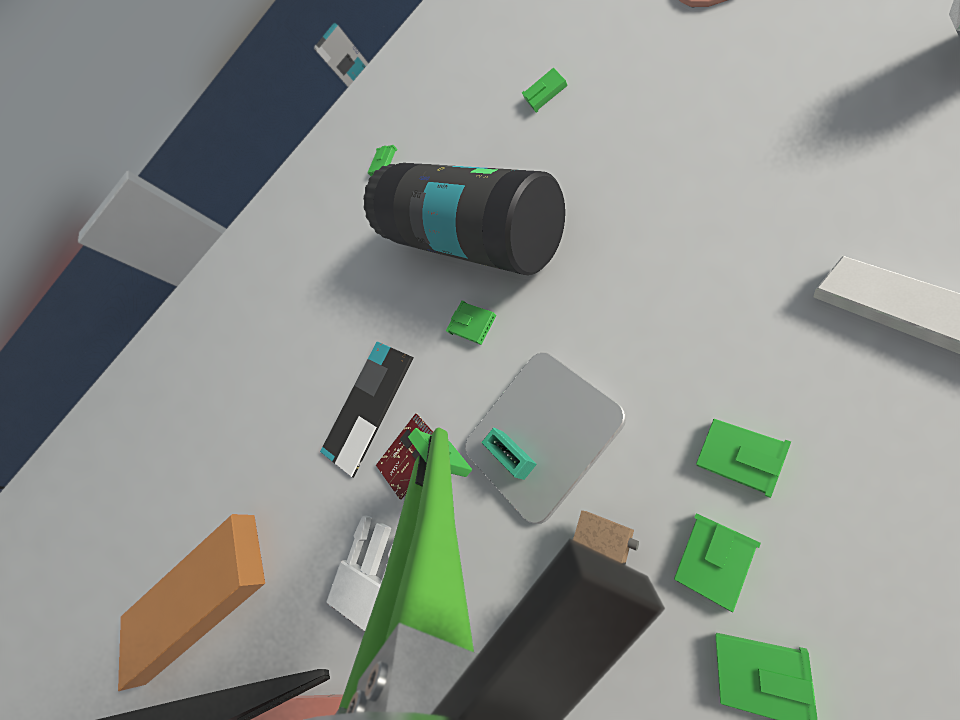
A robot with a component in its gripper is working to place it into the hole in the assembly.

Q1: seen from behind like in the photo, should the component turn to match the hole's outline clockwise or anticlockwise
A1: anticlockwise
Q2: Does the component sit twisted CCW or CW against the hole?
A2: It sits twisted 2° CW.
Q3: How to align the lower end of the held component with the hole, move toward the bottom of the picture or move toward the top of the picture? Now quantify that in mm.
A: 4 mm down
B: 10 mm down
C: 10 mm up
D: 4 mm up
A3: C
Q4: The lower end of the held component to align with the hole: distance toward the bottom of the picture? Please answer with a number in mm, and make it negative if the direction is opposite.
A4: -10
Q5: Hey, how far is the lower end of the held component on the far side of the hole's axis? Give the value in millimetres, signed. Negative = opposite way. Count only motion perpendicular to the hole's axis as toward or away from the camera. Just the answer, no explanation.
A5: 17
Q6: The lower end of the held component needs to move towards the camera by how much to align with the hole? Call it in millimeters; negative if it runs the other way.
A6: 17
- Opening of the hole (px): (503, 451)
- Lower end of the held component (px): (457, 458)
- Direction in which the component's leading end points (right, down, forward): [0.51, 0.34, 0.79]
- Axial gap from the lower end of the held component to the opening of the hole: 10 mm
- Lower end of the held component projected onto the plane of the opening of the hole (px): (468, 461)
